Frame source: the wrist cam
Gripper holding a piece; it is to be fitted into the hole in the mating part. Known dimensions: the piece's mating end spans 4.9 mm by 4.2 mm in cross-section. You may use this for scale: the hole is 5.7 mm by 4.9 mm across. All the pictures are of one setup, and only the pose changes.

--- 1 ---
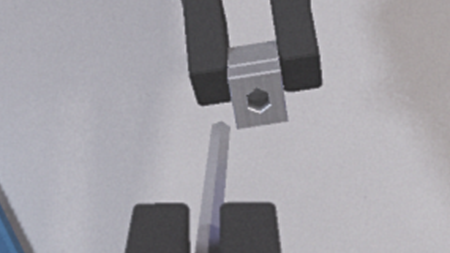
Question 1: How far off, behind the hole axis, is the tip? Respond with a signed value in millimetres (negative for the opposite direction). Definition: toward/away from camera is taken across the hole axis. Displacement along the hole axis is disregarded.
+6.3
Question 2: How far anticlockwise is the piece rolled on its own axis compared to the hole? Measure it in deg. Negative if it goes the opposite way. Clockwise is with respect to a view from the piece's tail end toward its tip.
-16
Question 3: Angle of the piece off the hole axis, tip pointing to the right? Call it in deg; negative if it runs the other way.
+2
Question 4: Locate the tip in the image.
(220, 130)
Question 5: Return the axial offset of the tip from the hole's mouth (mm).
1.6 mm

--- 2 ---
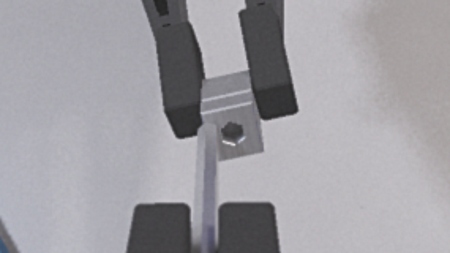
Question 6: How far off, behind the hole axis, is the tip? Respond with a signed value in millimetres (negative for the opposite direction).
-0.6
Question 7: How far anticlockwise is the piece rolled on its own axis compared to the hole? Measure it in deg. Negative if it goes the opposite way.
0
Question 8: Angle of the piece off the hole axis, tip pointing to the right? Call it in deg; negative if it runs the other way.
0
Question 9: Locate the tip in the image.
(208, 131)
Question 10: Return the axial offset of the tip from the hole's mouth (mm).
0.4 mm

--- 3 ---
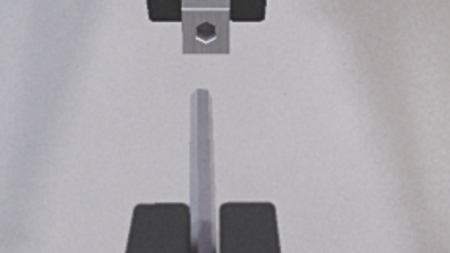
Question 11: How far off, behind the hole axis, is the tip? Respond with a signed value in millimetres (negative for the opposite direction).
+1.5
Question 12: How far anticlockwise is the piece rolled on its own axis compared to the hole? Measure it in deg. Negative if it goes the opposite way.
+20
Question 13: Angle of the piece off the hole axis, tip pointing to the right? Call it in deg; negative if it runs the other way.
-1
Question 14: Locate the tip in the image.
(201, 96)
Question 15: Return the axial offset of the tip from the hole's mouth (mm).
28.9 mm
